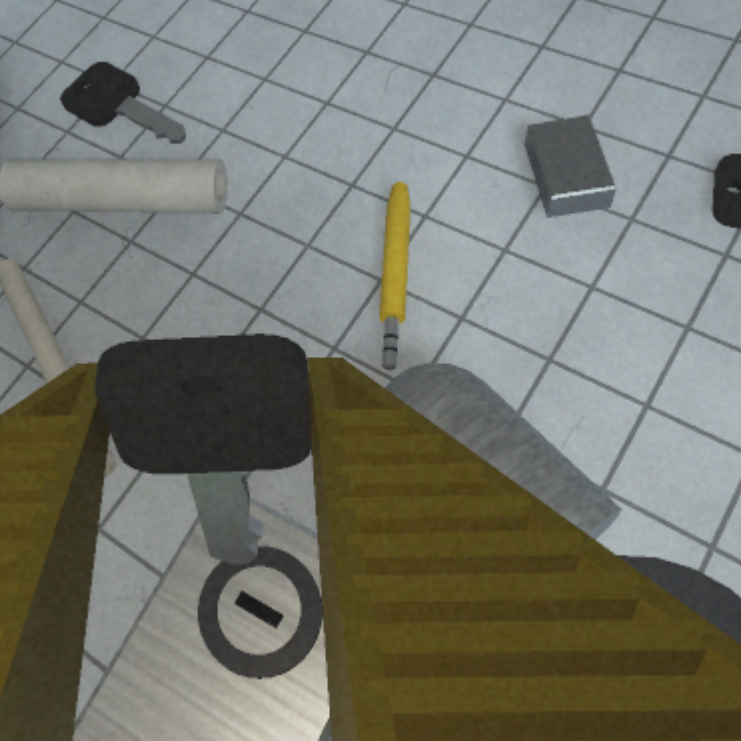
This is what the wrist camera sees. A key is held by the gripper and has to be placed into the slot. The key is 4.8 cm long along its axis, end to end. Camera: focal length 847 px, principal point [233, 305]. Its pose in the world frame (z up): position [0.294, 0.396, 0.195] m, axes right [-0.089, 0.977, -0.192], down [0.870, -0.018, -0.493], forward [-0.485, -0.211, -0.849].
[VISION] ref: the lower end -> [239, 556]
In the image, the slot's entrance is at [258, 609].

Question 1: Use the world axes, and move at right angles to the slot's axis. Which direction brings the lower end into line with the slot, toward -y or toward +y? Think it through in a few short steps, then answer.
Move to the right ≈ -1.5 mm, along [-0.09, 1.00, 0.00]
Move toward the bottom of the picture ≈ 2.6 mm, along [1.00, 0.09, 0.00]
y: -1.5 × 1.0 + 2.6 × 0.09 = -1.3 mm
Answer: -y
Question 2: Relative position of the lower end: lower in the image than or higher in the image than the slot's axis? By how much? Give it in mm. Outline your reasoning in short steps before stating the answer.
Lower end at [239, 556], slot at [258, 609]
Gap along the axis ≈ 24.3 mm
Pushed straight in, it lands at [267, 592]
Its miss has a component of 16.4 px toward the top of the picture
Scale that way ≈ 6.36 px/mm
Offset = 16.4 / 6.36 = 2.6 mm
Answer: 2.6 mm higher
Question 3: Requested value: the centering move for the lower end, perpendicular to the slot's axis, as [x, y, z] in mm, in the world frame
[2.7, -1.2, 0.0]
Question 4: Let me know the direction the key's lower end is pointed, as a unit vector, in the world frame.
[0.18, -0.08, -0.98]
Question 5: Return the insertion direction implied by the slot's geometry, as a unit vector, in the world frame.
[0.00, 0.00, -1.00]
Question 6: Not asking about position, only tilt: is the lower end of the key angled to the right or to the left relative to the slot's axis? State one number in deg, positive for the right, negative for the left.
-6
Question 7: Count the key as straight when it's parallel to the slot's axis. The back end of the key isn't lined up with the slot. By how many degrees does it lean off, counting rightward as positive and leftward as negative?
+6°
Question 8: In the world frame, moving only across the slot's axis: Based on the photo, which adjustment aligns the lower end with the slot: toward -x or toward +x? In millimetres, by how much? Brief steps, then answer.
Move to the right ≈ -1.5 mm, along [-0.09, 1.00, 0.00]
Move toward the bottom of the picture ≈ 2.6 mm, along [1.00, 0.09, 0.00]
x: -1.5 × -0.09 + 2.6 × 1.0 = 2.7 mm
Answer: 2.7 mm +x
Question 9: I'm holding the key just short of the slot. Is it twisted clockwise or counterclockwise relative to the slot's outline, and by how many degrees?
Counterclockwise, 32 degrees.
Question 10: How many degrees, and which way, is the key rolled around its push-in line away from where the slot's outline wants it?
32° counterclockwise.
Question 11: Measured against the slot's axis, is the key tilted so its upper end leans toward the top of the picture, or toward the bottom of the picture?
up
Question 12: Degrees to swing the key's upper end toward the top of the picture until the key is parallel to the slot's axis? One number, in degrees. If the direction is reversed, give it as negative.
-10
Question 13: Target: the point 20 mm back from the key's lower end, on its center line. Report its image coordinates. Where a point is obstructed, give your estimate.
[225, 489]
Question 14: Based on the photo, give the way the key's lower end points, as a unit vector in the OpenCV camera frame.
[0.09, 0.64, 0.76]
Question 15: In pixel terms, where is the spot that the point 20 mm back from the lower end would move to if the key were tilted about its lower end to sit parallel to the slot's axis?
[208, 516]
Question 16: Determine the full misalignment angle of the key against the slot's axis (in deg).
11
